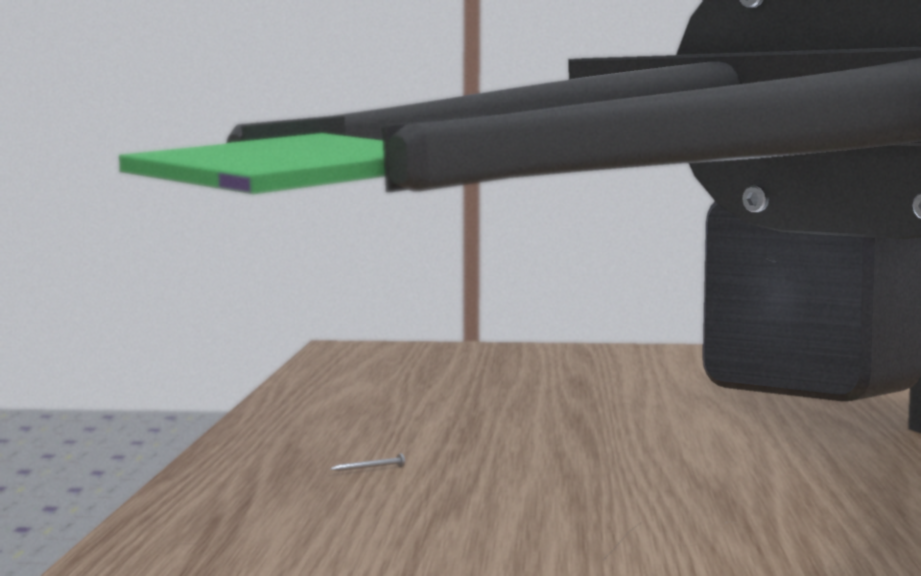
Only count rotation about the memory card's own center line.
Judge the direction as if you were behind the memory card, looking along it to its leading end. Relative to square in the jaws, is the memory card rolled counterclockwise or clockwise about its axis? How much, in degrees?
Counterclockwise, 4.4°

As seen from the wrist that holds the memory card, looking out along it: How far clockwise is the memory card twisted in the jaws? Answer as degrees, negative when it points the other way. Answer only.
-4.4
